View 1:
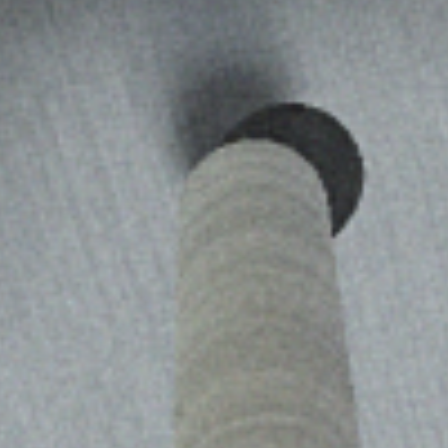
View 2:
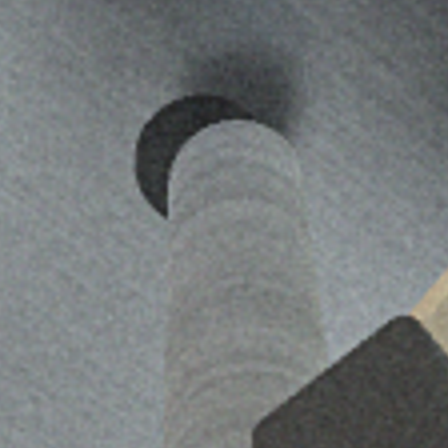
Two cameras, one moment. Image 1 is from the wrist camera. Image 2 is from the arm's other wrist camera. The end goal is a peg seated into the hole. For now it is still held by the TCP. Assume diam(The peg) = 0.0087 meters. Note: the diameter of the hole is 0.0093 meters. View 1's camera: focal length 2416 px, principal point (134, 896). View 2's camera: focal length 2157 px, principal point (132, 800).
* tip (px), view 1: (252, 216)
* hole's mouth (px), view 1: (287, 180)
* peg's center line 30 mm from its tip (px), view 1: (265, 428)
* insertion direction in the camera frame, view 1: [-0.03, -0.57, 0.82]
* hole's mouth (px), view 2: (202, 163)
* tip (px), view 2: (235, 188)
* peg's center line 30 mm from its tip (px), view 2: (246, 377)
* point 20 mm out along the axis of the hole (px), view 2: (191, 278)
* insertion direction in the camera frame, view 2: [0.06, -0.59, 0.81]
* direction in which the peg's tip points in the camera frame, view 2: [0.02, -0.57, 0.82]
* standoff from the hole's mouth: 8 mm
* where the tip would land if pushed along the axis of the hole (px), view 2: (238, 146)
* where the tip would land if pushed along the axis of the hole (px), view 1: (244, 172)
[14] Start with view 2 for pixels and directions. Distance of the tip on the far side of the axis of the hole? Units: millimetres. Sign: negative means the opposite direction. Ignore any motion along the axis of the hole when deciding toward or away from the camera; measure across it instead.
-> -1
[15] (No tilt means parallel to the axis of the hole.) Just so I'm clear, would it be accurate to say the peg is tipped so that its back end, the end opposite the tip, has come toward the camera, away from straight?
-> Yes
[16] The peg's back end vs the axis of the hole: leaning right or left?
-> right
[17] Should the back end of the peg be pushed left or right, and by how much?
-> Left, 2°
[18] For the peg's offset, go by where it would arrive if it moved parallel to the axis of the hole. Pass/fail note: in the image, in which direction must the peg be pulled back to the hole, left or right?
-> Left
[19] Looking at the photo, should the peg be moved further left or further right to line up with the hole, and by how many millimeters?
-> Further left, 2 mm
